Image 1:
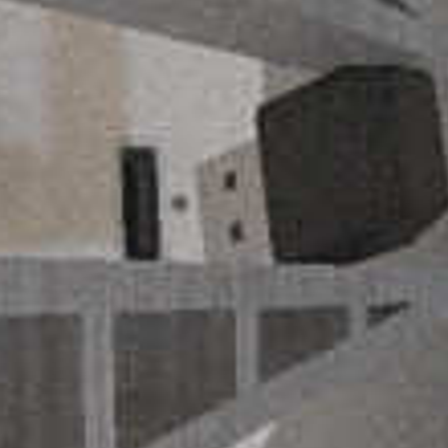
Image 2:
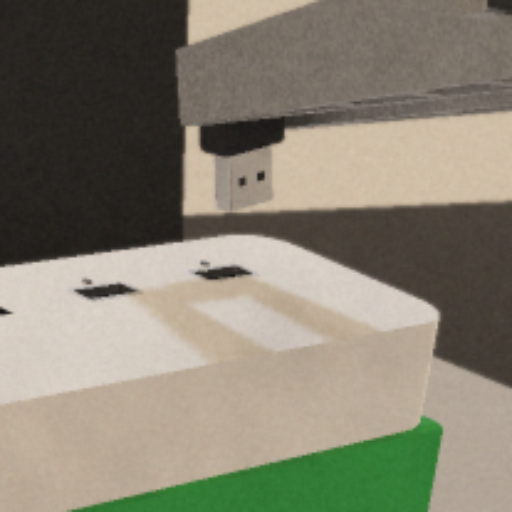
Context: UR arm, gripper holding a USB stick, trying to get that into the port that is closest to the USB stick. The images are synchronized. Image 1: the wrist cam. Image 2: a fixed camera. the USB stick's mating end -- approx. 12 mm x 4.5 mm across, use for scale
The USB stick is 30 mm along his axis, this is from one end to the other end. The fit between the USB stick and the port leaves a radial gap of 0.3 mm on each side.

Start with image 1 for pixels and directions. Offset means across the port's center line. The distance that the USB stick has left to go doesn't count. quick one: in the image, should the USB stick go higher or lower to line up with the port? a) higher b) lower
a

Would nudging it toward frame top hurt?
No

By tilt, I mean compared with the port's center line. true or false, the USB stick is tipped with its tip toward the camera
true

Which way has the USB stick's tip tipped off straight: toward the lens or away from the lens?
Toward the lens, by 9.4°.

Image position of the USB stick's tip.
(214, 223)

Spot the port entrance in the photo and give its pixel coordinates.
(140, 203)

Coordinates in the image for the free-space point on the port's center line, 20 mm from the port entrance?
(238, 174)

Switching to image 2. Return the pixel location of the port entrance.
(223, 273)

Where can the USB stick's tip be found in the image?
(244, 204)

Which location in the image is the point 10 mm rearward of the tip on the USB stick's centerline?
(243, 156)

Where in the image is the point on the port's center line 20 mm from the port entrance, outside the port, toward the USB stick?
(238, 177)

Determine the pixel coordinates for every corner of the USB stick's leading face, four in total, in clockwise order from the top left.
(215, 209), (257, 196), (273, 200), (231, 213)

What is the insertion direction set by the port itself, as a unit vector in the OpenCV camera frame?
[-0.16, 0.97, 0.19]

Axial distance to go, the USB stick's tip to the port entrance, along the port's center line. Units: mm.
13.7 mm

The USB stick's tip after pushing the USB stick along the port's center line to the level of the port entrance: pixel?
(234, 269)

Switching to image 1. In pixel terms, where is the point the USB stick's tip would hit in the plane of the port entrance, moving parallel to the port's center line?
(148, 240)
